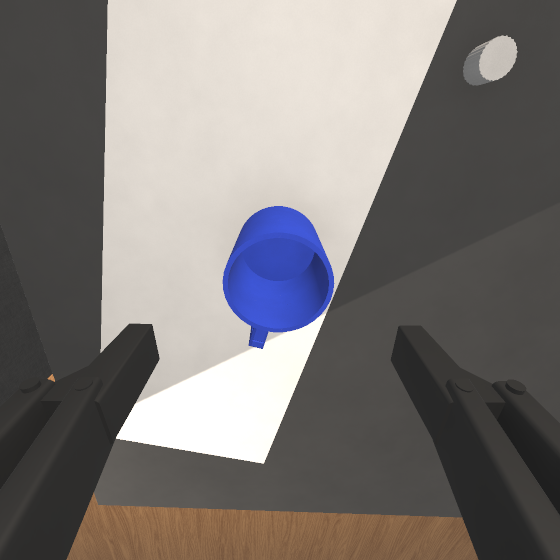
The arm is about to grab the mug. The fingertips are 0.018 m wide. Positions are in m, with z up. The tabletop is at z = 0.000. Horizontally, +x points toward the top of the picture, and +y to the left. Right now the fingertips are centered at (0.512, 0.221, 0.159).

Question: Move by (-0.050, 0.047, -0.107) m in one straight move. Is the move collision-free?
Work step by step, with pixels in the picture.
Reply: Path of the gripper's tip: (275, 343) to (219, 309)
Height above the table: 0.159 m to 0.051 m
After 0.091 m, a finger hits the mug at (310, 322).
Answer: No.
